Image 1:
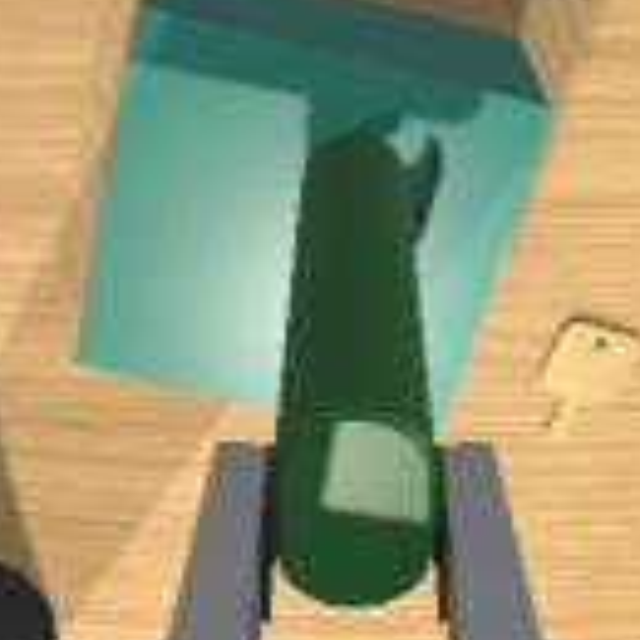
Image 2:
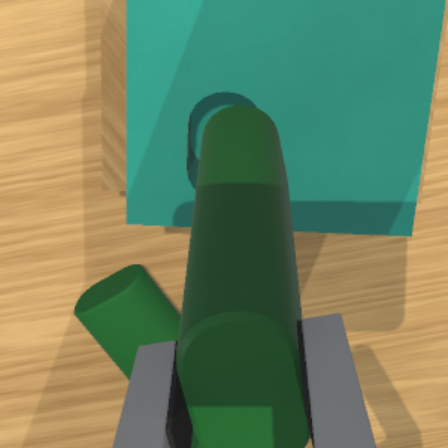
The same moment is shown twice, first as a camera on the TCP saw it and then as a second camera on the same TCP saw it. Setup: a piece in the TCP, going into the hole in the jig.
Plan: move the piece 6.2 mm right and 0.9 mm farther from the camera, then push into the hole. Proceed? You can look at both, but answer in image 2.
Not yet. That move goes the wrong way. Roll the piece 14 deg clockwise, as seen from its back end. Move the piece 6.2 mm left and 0.9 mm farther from the camera. Then slide it straight in.
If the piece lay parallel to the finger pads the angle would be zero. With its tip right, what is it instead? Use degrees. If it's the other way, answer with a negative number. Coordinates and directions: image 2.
0
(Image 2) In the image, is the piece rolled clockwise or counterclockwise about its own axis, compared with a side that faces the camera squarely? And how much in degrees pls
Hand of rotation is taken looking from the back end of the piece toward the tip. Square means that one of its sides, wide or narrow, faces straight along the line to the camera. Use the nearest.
Counterclockwise, 11 deg
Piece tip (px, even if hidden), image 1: (354,210)
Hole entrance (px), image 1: (383,192)
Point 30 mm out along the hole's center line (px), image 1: (385,256)
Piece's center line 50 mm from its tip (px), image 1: (354,336)
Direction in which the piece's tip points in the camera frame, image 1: [0.00, -0.36, 0.93]
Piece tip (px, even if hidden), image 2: (245,160)
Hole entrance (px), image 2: (224,148)
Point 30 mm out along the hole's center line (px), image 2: (222,195)
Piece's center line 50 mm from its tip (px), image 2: (245,253)
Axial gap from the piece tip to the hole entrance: 10.1 mm
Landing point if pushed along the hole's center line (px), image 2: (245,145)
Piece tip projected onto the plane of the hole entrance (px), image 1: (354,190)
